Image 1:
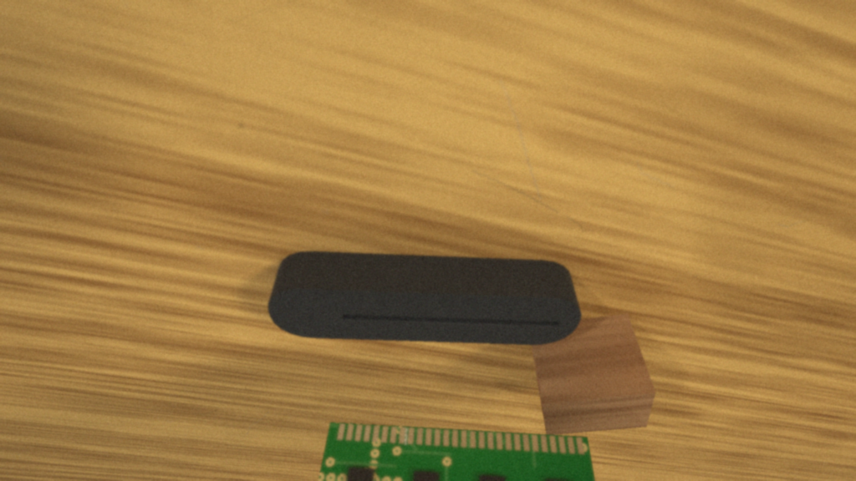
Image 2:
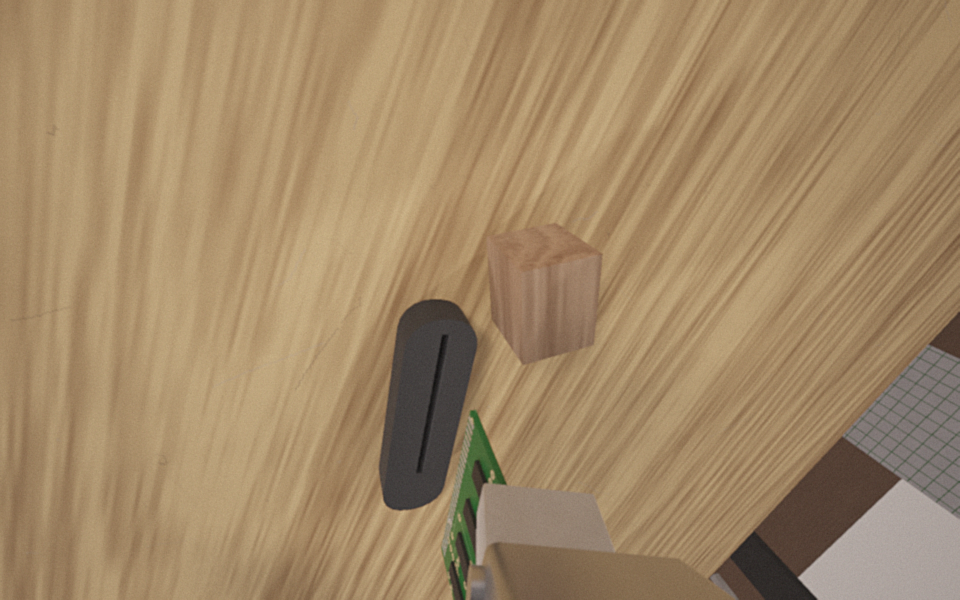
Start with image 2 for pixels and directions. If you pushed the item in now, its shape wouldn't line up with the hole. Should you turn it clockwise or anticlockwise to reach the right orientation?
Turn it clockwise.
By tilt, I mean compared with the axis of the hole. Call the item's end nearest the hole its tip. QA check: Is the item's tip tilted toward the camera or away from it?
The tip is tilted 3° toward the camera.
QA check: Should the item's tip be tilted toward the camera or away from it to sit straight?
The tip should be tilted 3° away from the camera.
